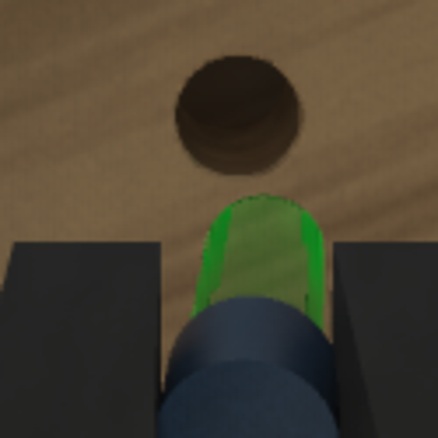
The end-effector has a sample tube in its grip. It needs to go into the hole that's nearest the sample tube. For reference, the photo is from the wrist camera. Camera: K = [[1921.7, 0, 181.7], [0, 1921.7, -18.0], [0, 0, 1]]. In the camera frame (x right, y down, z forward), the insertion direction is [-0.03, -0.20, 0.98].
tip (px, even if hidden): (265, 248)
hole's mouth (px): (238, 117)
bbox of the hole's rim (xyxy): [175, 56, 300, 176]
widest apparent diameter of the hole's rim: 125 px
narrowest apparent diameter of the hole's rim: 120 px
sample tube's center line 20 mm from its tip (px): (255, 343)
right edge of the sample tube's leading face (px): (318, 239)
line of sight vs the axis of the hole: 16.0 degrees
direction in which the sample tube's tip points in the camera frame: [0.08, -0.20, 0.98]
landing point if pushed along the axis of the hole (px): (245, 156)
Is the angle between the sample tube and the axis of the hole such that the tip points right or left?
right
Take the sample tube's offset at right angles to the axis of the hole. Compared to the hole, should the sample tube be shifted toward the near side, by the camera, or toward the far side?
Toward the near side, 3.9 mm.
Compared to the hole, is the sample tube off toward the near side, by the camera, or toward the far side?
Toward the far side, 3.9 mm.
